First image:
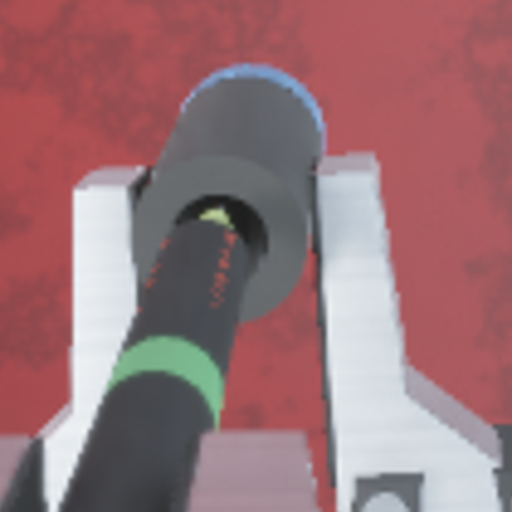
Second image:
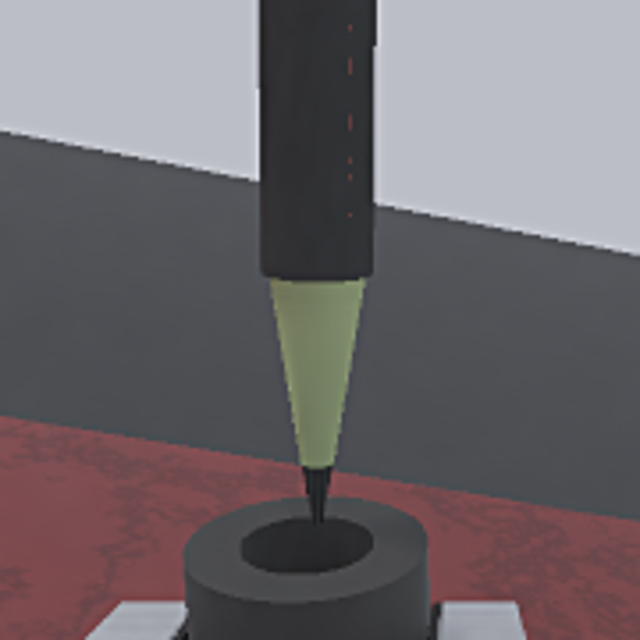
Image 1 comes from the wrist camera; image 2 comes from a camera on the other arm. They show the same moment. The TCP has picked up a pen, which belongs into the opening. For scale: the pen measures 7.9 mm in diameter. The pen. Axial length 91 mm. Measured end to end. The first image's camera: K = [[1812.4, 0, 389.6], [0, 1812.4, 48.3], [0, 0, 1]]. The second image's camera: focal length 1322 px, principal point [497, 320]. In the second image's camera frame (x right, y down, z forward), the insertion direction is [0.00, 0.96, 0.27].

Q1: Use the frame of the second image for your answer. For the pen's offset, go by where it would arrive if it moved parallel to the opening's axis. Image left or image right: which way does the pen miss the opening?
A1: Image right

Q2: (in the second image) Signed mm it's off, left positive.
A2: -0.8 mm

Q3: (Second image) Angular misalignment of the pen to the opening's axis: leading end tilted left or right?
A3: left

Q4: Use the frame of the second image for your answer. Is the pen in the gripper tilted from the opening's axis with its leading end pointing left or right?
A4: left

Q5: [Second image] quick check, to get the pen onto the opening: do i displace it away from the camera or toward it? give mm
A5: toward the camera, 3.2 mm

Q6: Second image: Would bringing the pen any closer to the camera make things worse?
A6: No

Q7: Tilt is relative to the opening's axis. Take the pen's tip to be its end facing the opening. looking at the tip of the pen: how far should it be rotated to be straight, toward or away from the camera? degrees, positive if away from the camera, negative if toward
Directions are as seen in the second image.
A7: +3°

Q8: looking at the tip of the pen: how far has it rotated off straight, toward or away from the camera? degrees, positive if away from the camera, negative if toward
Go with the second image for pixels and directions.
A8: -3°
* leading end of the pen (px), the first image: [219, 209]
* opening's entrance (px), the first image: [218, 241]
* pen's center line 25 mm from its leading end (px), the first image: [197, 284]
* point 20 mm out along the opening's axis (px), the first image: [195, 315]
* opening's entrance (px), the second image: [306, 544]
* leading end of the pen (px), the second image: [317, 522]
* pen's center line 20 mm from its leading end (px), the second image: [317, 254]
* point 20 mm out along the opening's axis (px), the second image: [295, 270]
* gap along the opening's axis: 0.2 mm
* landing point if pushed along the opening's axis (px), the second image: [317, 524]
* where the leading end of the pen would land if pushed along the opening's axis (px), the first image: [219, 208]

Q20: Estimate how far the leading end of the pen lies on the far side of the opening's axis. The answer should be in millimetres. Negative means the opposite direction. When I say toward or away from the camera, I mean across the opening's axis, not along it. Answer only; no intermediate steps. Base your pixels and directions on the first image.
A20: -3.2
